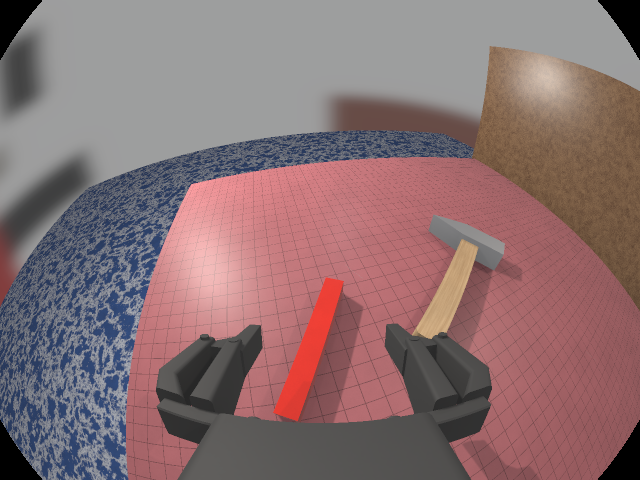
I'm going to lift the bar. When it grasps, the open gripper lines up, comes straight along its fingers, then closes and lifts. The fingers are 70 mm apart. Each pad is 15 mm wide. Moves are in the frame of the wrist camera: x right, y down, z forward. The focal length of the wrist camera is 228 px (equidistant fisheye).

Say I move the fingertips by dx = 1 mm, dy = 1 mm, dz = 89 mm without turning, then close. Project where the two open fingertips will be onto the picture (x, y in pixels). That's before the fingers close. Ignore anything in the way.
(286, 299) and (360, 298)

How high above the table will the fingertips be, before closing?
11 mm

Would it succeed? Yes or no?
Yes

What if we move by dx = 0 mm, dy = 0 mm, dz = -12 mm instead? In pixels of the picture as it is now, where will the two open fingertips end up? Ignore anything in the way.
(256, 345) and (391, 344)

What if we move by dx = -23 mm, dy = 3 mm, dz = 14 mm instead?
(233, 329) and (342, 333)
